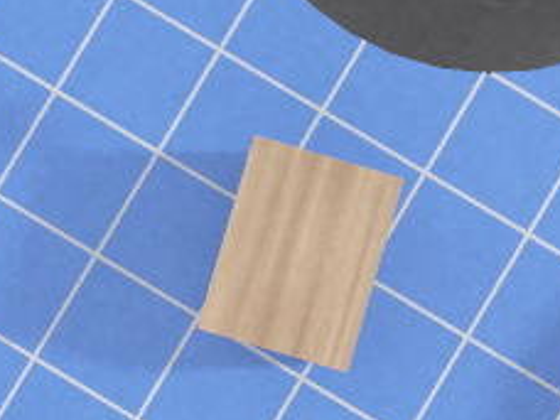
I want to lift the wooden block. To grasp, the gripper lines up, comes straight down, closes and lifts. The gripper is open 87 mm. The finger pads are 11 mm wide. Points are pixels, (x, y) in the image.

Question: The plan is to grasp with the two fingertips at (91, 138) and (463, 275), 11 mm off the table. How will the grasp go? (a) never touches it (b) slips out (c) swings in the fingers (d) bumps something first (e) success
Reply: e
